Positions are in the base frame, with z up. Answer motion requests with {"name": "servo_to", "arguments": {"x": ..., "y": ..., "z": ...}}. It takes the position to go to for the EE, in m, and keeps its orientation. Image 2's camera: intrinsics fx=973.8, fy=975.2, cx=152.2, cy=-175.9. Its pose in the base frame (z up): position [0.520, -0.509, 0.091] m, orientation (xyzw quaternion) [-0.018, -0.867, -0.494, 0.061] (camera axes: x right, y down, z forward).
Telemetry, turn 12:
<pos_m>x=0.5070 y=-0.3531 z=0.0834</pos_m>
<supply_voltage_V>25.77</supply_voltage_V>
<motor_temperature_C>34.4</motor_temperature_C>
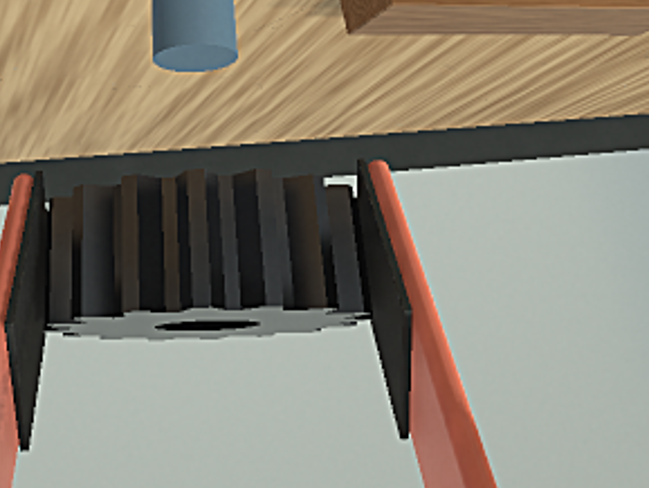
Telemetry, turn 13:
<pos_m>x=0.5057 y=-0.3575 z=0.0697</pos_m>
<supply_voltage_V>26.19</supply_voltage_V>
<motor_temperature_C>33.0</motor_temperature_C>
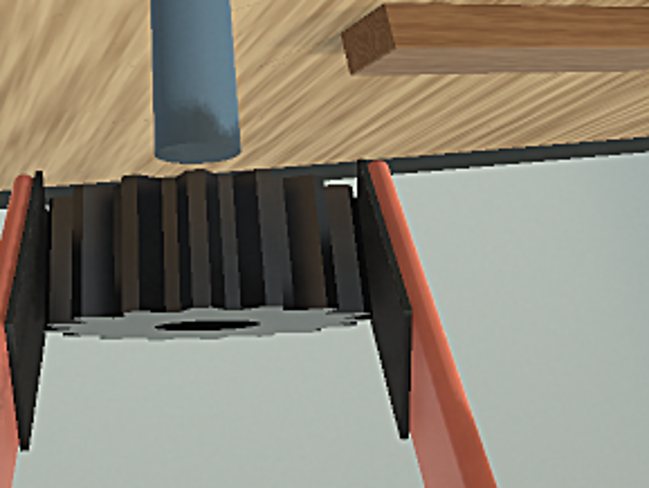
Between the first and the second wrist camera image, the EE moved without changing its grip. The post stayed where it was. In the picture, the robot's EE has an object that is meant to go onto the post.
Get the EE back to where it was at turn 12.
{"name": "servo_to", "arguments": {"x": 0.5070, "y": -0.3531, "z": 0.0834}}
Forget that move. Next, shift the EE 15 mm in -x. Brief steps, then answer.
Now at x=0.5057 y=-0.3575 z=0.0697
Move by x=-0.0150 y=0.0000 z=0.0000
x: 0.5057 - 0.0150 = 0.4907
y: -0.3575 + 0.0000 = -0.3575
z: 0.0697 + 0.0000 = 0.0697
=> {"name": "servo_to", "arguments": {"x": 0.4907, "y": -0.3575, "z": 0.0697}}
